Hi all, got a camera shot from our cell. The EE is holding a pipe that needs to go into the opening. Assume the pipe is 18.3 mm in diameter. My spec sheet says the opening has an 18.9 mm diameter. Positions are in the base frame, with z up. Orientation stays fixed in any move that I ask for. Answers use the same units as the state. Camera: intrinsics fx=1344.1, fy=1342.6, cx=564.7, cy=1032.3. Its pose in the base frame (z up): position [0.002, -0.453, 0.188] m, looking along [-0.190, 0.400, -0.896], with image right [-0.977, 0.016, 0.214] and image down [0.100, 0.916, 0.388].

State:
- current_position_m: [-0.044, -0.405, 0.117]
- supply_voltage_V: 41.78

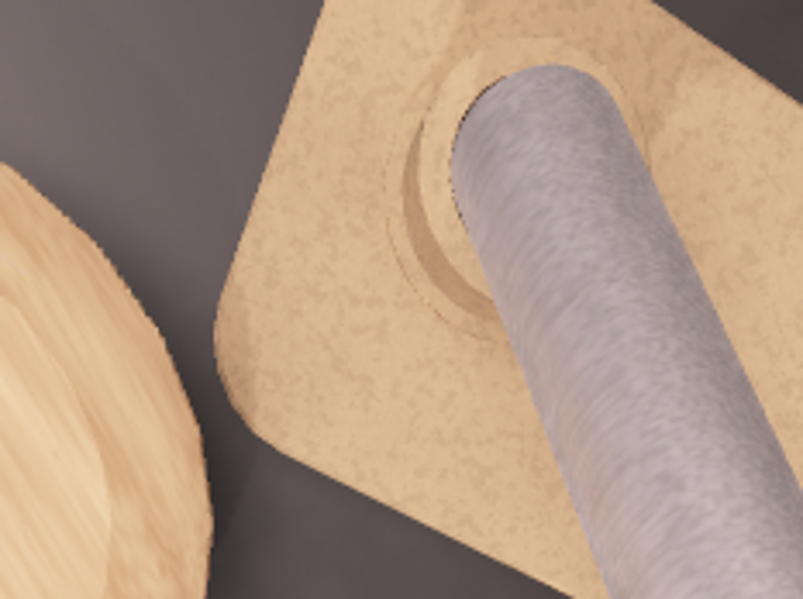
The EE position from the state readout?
[-0.044, -0.405, 0.117]
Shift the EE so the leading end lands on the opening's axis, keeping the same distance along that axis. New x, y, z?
[-0.046, -0.405, 0.117]
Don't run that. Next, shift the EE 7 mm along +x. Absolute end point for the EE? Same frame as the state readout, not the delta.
[-0.037, -0.405, 0.117]
